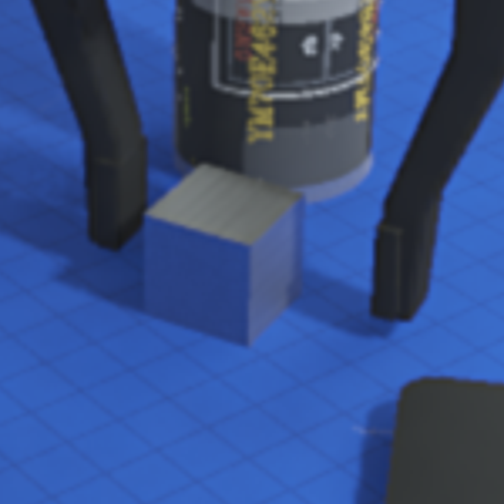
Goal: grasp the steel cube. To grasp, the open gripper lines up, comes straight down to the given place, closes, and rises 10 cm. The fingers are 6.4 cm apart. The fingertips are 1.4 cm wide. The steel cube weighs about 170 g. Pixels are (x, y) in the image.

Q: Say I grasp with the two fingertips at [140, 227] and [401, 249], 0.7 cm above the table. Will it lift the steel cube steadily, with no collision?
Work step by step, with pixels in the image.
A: Way in: clear.
The fingers overlap it by 2.1 cm from their tips.
They only catch its edge, so the first finger pushes it aside.
Answer: No
